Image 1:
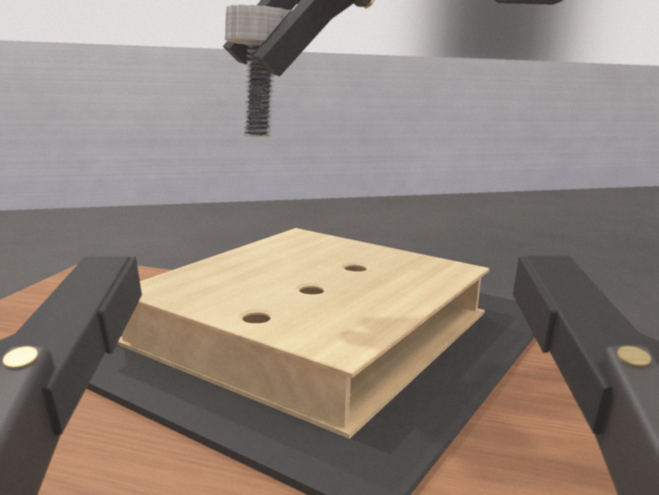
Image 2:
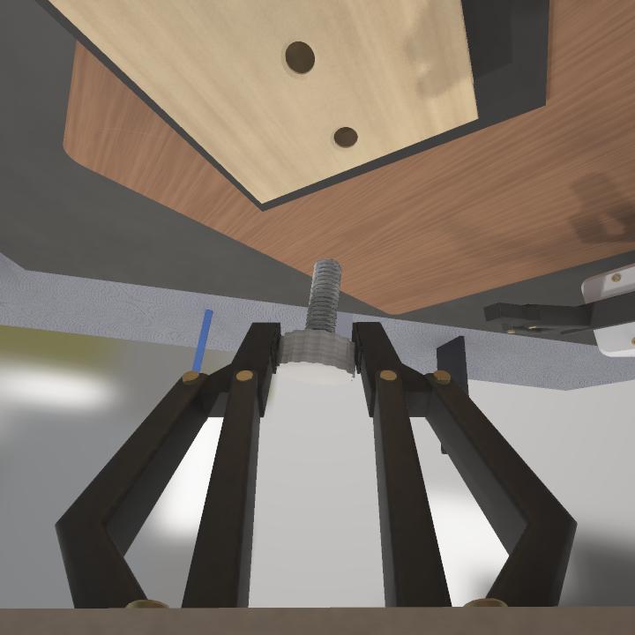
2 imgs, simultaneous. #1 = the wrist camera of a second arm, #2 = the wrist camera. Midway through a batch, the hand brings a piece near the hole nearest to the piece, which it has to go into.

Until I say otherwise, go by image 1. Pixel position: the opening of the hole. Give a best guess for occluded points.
x=256, y=316
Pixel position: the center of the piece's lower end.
x=257, y=136
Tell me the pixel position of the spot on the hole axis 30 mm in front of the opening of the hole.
x=256, y=248
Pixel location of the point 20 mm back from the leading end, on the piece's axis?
x=259, y=84
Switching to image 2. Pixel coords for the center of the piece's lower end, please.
x=328, y=266
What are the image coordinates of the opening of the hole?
x=345, y=139
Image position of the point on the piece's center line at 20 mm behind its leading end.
x=322, y=308
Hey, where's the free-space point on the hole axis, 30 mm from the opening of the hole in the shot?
x=342, y=185
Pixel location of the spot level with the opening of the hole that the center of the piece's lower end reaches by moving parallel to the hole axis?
x=339, y=136
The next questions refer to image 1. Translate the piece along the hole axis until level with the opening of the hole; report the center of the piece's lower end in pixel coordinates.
x=257, y=312
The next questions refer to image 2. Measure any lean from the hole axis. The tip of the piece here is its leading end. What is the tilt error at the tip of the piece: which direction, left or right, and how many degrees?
Right, 2°
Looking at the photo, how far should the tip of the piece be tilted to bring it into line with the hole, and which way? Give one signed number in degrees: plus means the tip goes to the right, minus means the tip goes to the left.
-2°
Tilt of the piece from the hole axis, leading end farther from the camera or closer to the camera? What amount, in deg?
4° farther
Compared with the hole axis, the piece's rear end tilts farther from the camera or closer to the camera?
closer
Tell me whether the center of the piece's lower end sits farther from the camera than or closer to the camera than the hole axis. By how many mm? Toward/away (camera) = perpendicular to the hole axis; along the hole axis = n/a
1.7 mm closer
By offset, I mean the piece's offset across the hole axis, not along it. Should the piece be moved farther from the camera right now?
Yes
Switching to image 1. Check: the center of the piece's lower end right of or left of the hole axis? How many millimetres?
0.5 mm right
